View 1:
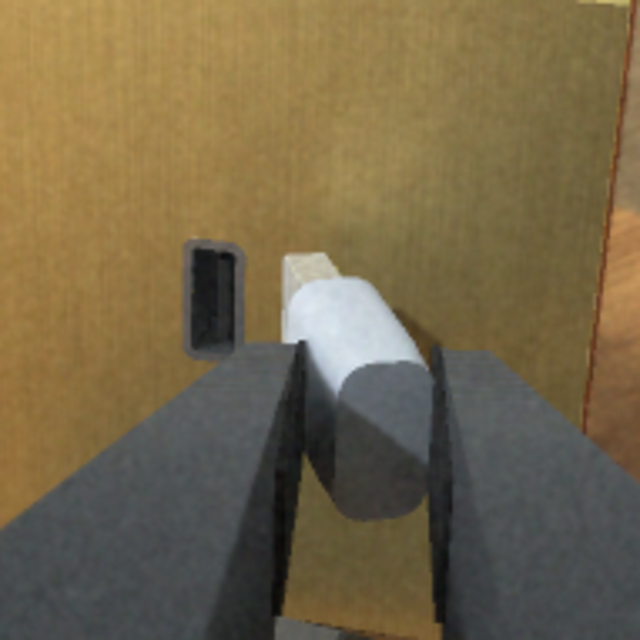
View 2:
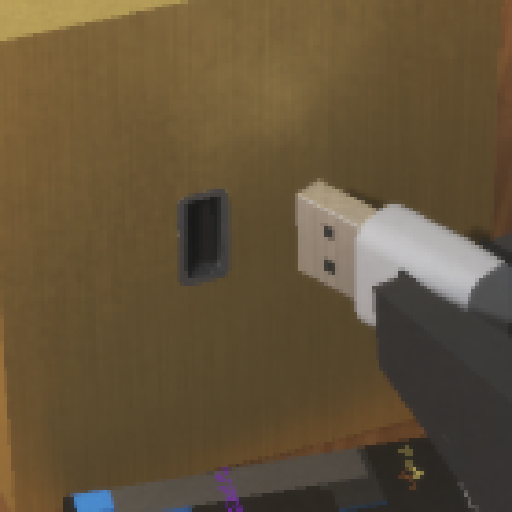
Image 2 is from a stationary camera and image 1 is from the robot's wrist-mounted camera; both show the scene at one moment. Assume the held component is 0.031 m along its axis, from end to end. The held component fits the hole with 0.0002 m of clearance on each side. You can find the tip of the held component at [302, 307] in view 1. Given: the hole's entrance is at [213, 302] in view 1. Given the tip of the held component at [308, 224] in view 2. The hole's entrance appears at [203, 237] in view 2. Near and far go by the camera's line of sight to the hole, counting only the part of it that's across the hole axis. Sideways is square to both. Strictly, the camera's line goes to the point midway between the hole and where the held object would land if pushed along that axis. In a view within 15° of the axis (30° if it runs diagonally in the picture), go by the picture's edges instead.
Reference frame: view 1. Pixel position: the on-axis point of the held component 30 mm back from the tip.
[381, 438]
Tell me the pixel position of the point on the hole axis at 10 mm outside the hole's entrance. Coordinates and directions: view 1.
[187, 340]
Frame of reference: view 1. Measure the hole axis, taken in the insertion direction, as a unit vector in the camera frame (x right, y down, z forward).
[0.19, -0.40, 0.89]
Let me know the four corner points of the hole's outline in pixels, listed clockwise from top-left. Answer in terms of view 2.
[184, 203], [220, 194], [222, 271], [187, 279]
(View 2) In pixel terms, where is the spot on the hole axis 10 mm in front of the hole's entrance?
[230, 282]
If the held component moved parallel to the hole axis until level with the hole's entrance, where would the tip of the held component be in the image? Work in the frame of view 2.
[287, 192]
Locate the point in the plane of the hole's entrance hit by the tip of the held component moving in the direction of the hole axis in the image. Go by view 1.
[318, 280]
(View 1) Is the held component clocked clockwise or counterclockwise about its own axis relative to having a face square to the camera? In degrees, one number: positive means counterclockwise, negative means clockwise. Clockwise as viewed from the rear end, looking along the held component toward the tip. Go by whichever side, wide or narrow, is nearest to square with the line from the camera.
-30
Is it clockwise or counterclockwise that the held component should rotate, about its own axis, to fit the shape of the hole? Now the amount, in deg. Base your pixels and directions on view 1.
0 deg
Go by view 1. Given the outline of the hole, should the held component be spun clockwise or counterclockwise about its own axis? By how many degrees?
0 deg
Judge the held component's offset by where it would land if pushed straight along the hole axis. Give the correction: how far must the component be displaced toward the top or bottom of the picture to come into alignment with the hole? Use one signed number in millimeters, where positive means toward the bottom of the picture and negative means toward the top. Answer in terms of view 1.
+3.6 mm
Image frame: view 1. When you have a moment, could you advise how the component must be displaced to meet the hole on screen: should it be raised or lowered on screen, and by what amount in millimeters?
Lowered, 3.6 mm
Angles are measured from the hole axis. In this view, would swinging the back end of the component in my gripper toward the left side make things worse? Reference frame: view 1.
No
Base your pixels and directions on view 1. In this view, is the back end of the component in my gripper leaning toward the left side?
No
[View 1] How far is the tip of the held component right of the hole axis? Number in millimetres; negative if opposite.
+11.9
